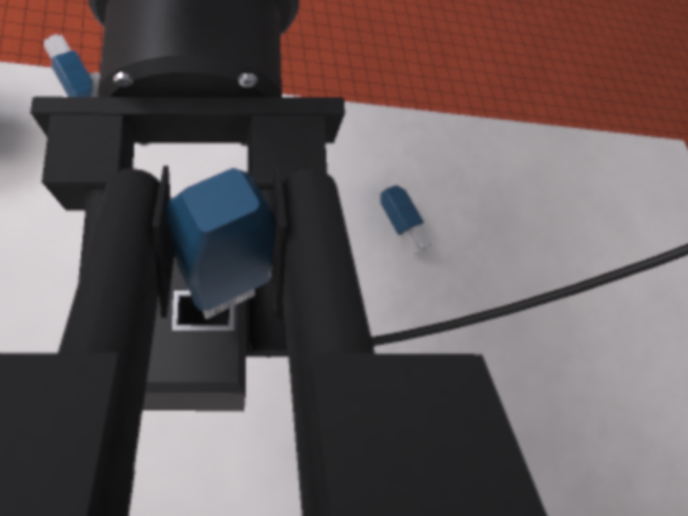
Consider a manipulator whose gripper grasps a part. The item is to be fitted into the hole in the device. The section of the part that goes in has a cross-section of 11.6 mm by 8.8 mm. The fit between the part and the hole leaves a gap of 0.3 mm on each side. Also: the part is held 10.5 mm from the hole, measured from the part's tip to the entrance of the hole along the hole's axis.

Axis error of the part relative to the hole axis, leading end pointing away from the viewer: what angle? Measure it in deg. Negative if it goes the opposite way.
-2

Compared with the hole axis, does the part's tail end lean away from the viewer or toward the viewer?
away

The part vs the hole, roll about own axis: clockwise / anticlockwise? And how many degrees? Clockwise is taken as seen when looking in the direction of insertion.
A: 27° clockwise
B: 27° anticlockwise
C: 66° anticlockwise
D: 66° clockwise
B

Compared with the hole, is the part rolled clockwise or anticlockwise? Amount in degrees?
anticlockwise, 27°

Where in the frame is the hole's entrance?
(203, 310)

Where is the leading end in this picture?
(224, 294)

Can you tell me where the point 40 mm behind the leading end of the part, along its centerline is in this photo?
(220, 213)

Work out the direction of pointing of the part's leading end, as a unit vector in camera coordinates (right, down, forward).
[0.00, 0.55, 0.83]

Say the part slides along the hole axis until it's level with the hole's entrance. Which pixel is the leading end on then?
(224, 307)

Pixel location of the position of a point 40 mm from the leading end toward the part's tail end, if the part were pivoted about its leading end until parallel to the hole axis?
(221, 221)
